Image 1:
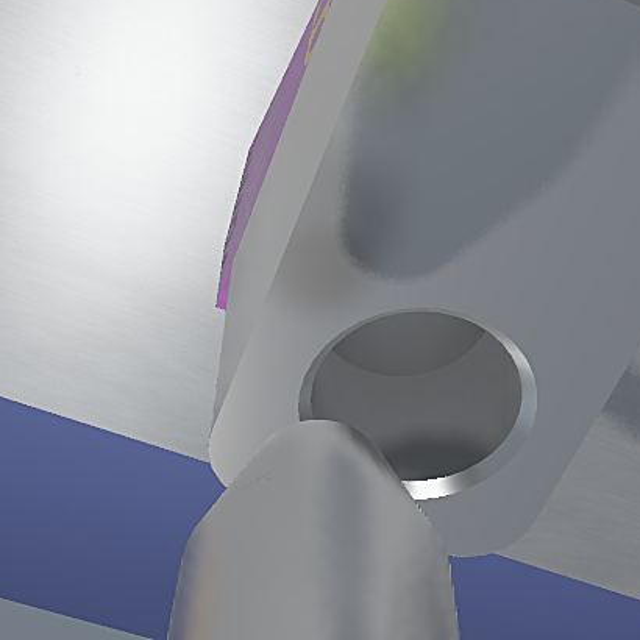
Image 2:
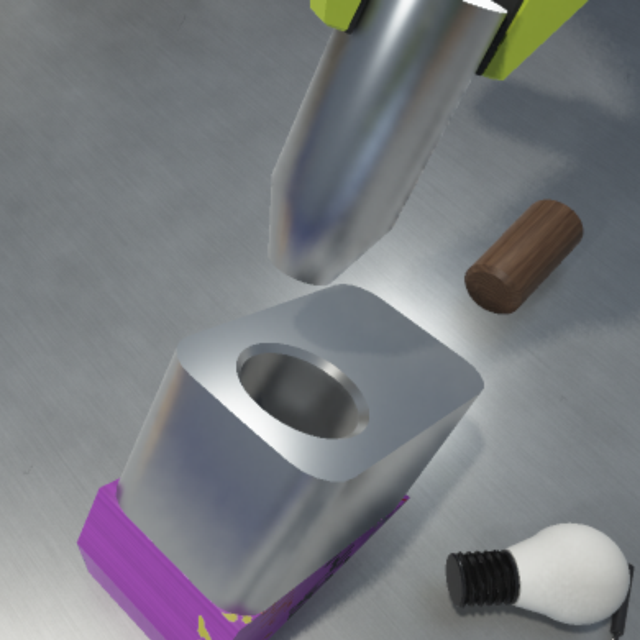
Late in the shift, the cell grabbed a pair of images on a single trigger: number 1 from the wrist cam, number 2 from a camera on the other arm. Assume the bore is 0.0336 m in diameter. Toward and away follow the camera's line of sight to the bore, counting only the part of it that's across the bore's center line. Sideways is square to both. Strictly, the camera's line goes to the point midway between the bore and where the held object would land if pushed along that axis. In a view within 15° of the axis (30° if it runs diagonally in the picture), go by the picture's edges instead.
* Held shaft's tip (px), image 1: (319, 474)
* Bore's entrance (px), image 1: (417, 408)
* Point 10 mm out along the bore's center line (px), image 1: (423, 450)
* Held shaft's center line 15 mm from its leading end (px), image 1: (316, 557)
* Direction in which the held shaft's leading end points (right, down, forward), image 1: [0.03, -0.41, 0.91]
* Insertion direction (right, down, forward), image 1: [0.00, -0.44, 0.90]
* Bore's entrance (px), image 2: (303, 388)
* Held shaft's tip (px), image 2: (300, 266)
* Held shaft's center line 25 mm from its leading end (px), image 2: (343, 176)
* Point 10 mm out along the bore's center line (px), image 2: (319, 359)
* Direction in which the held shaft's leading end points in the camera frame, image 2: [-0.31, 0.77, 0.56]
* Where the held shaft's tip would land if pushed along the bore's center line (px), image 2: (261, 344)
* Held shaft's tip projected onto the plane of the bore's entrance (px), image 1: (318, 359)
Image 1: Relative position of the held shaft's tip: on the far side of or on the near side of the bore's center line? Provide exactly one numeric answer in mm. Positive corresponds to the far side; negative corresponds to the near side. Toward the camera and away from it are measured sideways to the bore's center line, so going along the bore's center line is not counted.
-10.7
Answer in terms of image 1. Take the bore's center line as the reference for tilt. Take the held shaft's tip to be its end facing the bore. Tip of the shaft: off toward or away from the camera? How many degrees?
Away, 2°
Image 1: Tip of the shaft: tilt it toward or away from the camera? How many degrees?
Toward, 2°
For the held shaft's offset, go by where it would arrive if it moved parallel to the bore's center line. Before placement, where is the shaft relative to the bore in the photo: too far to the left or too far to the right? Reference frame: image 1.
It's too far to the left.
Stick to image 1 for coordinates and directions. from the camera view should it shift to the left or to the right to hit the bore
to the right
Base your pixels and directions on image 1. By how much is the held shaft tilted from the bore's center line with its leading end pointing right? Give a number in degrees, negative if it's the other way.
1
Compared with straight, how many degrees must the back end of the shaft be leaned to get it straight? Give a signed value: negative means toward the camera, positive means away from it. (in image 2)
-2°
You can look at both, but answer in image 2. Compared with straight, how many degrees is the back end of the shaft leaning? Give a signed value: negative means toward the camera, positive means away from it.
+2°
